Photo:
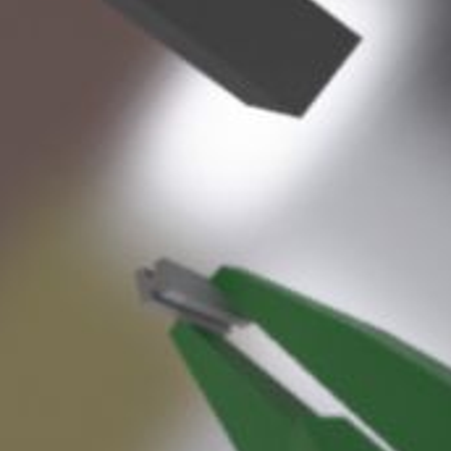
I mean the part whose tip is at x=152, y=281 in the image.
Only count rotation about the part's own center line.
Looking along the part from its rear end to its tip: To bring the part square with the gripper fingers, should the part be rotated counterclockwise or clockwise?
Clockwise
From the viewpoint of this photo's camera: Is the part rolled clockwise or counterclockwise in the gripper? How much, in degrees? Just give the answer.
28 deg clockwise
